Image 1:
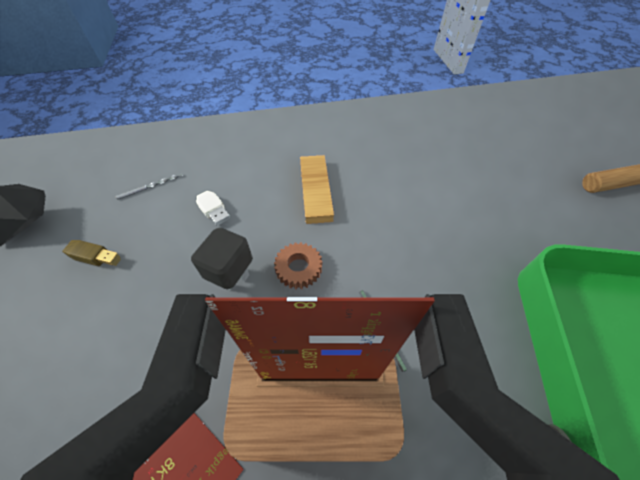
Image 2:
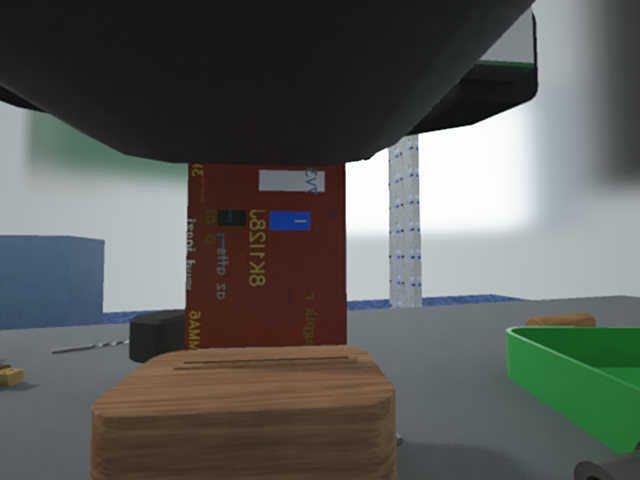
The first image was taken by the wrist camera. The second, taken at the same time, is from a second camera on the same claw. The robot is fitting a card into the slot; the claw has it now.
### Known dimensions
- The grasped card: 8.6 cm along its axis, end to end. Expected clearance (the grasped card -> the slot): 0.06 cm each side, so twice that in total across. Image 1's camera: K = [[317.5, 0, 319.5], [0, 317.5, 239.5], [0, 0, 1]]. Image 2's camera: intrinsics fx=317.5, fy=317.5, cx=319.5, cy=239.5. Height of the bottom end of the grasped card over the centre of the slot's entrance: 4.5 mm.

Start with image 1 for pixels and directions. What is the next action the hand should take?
It's lined up and straight, so slide it straight in.
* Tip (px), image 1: (319,377)
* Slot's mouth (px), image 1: (320,379)
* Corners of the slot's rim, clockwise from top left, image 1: (262,376), (378,376), (378,381), (262,381)
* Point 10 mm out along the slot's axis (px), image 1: (320,374)
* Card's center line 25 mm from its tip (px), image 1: (319,363)
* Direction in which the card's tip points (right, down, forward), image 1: [0.00, 0.57, 0.82]
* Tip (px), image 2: (267,346)
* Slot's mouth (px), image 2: (268,360)
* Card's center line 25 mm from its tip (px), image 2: (268,272)
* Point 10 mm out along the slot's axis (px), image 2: (268,330)
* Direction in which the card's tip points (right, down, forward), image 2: [0.00, 1.00, -0.05]
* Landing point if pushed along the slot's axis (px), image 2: (267,360)
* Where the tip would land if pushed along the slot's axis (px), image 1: (320,379)
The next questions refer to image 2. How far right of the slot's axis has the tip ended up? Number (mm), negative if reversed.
-0.2
